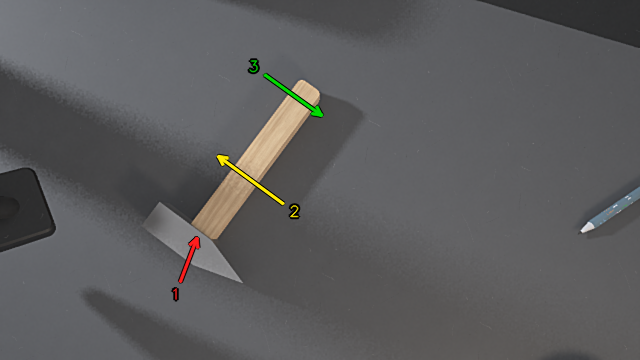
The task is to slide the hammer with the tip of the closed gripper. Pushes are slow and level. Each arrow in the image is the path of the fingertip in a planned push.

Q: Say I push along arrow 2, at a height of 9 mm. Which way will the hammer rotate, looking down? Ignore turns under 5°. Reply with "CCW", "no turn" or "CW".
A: CCW
